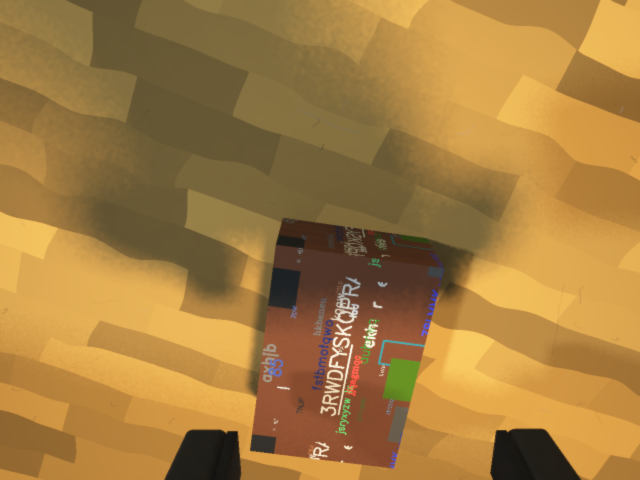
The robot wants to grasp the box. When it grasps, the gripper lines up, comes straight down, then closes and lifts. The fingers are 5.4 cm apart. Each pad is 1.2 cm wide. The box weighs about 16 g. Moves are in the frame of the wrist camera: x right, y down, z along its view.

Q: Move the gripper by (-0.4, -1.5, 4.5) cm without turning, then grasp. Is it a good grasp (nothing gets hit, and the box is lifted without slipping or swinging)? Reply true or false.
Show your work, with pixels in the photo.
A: Open fingertips: (251, 340) and (429, 340)
Their height above the table: 0.7 cm
Way in: clear.
The fingers overlap it by 1.6 cm from their tips.
Width at the pads: 4.4 cm
Once gripped, the pads press on it about 10° from head-on.
Weight: about 16 g
Center of mass: (338, 344), 0.1 cm horizontally from the middle of where it's gripped
The pads can hold that.
Answer: true

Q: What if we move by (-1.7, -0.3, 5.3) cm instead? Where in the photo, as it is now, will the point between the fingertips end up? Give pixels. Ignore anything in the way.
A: (297, 372)

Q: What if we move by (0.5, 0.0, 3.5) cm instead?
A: (372, 398)
